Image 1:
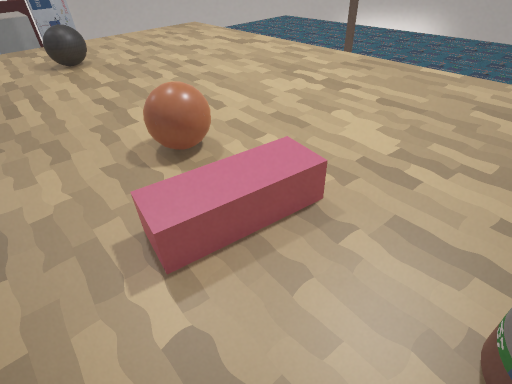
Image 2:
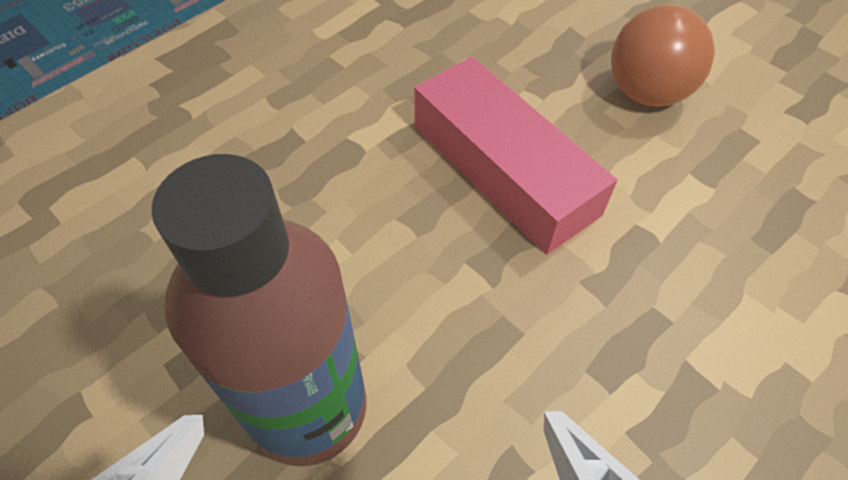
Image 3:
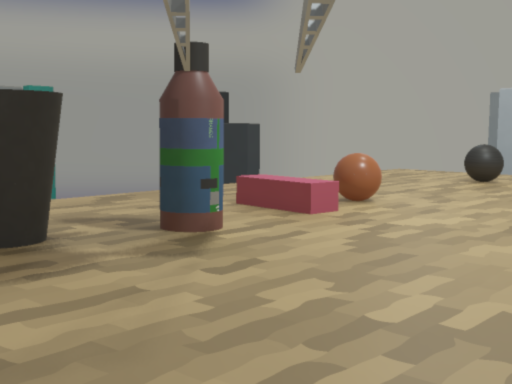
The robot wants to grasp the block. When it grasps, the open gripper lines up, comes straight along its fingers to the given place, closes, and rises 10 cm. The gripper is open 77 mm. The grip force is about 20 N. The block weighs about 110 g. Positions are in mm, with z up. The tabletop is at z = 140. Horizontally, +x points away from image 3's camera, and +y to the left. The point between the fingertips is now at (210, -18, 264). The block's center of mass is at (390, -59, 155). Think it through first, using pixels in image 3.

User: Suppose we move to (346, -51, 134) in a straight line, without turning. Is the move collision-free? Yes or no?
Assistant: Path of the gripper's tip: (242, 69) to (278, 218)
Height above the table: 124 mm to -6 mm
After 30 mm, a finger hits the bottle at (194, 95).
Answer: No
